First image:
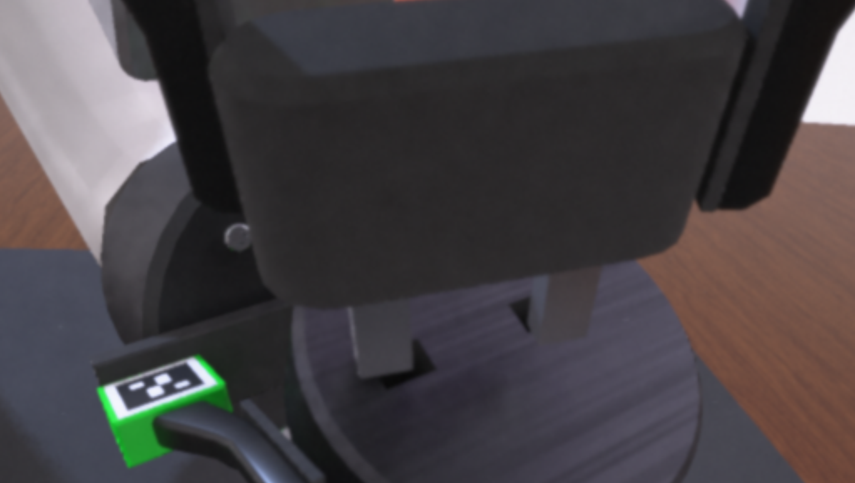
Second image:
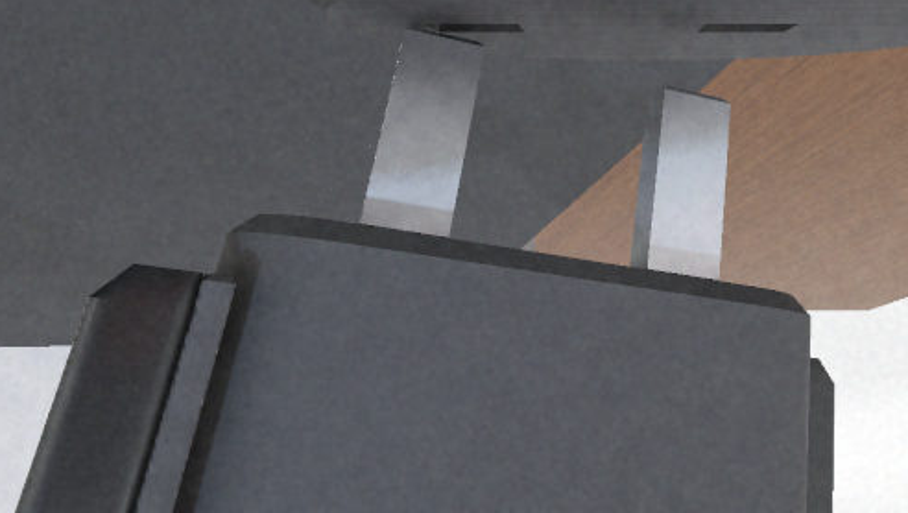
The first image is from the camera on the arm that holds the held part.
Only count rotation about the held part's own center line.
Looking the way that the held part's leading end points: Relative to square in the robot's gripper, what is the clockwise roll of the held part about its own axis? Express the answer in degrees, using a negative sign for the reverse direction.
-13

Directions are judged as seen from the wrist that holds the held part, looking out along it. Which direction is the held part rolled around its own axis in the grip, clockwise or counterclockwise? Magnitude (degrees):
Counterclockwise, 13°

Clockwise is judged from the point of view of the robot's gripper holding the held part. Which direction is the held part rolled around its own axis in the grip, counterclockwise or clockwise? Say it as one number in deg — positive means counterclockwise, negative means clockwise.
13
